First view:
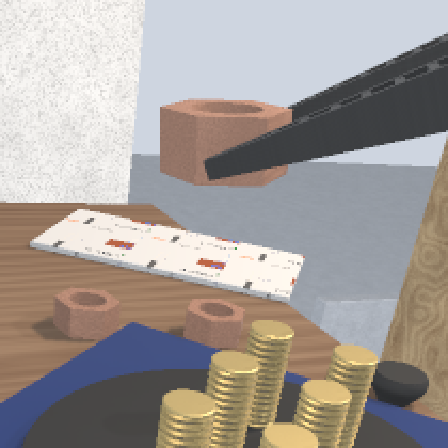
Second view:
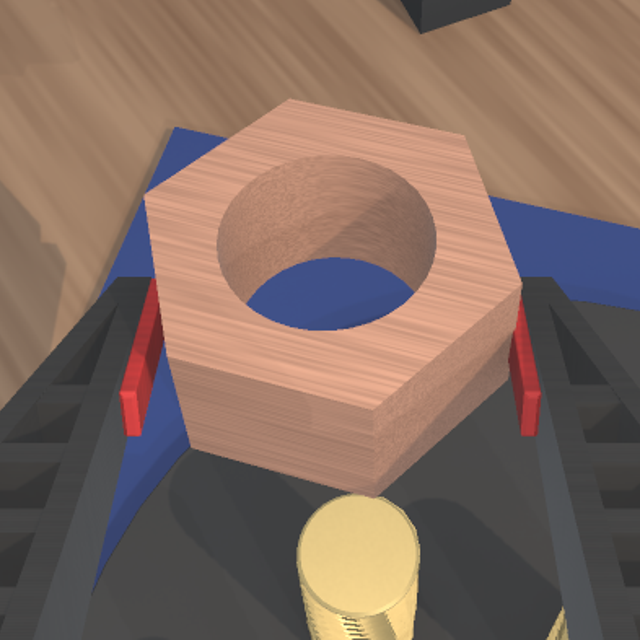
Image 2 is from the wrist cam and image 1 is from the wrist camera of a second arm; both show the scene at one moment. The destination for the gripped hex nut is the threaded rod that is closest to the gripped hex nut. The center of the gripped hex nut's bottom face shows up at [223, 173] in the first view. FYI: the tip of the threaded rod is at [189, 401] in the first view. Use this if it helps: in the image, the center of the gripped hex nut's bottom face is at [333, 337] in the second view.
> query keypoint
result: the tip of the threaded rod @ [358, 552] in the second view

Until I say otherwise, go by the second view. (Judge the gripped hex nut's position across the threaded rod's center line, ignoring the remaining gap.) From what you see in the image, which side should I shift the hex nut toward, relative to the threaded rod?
The right

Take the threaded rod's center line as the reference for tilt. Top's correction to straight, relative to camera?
6° toward the camera.

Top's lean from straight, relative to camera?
6° away from the camera.
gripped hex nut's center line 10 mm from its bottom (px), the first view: [225, 135]
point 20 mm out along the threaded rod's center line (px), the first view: [197, 348]
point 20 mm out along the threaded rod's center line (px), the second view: [356, 510]
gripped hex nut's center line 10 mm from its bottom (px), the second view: [329, 281]
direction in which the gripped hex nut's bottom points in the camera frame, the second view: [0.01, 0.65, 0.76]
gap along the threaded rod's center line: 75.4 mm
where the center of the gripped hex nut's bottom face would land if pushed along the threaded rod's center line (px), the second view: [346, 551]
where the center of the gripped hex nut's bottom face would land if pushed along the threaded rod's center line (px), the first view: [188, 404]

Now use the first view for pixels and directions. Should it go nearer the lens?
No

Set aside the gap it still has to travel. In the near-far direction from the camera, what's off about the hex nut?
It's too near the camera.
